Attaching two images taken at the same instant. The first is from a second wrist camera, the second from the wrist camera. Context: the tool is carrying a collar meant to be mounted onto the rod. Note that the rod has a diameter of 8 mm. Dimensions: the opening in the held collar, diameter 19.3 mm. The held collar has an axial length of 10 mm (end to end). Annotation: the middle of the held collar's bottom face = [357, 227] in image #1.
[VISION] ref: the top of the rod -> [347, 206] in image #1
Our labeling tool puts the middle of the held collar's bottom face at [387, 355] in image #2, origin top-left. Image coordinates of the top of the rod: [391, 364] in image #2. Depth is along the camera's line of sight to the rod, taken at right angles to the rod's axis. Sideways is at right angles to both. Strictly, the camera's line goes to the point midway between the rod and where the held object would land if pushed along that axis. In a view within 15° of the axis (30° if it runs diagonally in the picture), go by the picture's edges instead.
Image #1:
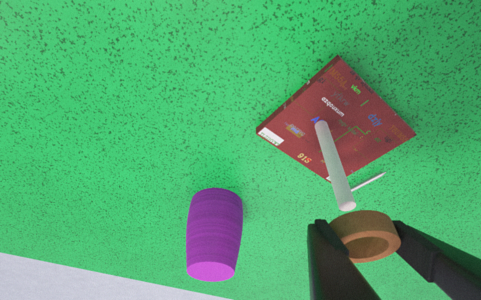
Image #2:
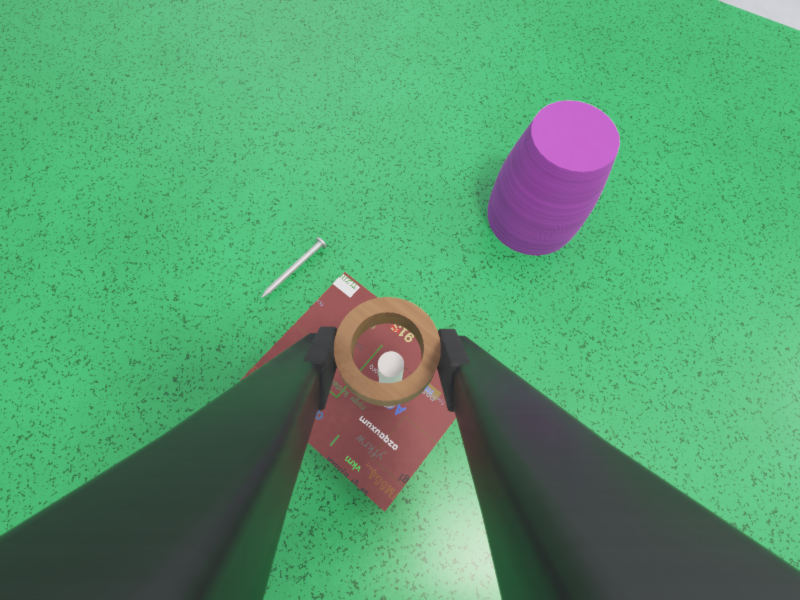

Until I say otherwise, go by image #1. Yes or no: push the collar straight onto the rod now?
Yes. It's lined up and straight, so guide it straight on.
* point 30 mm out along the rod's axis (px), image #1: [368, 269]
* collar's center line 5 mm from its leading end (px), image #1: [361, 238]
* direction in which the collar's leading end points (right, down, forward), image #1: [0.01, -0.69, 0.73]
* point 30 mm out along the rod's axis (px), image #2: [392, 335]
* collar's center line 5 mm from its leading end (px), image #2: [387, 351]
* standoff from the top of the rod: 11.6 mm
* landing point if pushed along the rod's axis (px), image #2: [387, 365]
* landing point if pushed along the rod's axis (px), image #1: [350, 205]
